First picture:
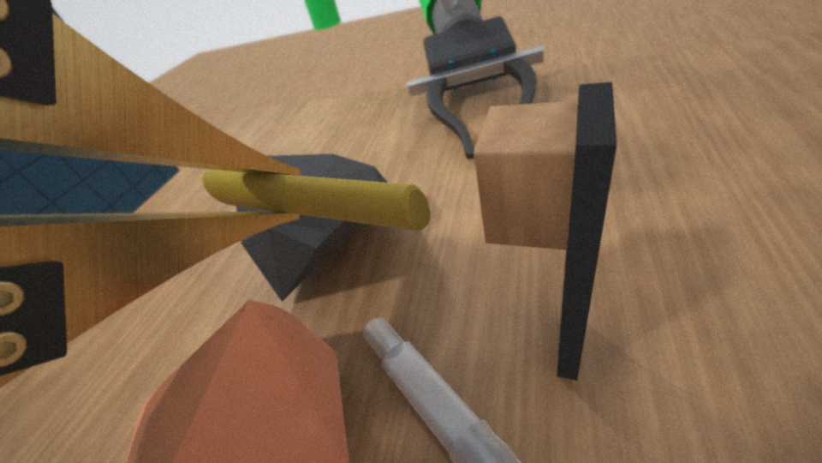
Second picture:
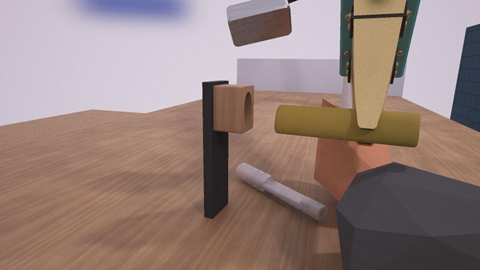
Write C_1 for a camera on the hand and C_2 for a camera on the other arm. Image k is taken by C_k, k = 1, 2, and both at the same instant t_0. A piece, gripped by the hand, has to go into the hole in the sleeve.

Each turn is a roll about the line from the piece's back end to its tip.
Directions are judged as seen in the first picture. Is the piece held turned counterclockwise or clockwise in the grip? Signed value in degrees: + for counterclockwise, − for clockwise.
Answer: -25

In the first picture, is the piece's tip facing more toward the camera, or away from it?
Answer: toward

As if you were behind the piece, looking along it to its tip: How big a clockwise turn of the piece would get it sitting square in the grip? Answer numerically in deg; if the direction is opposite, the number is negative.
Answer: 25
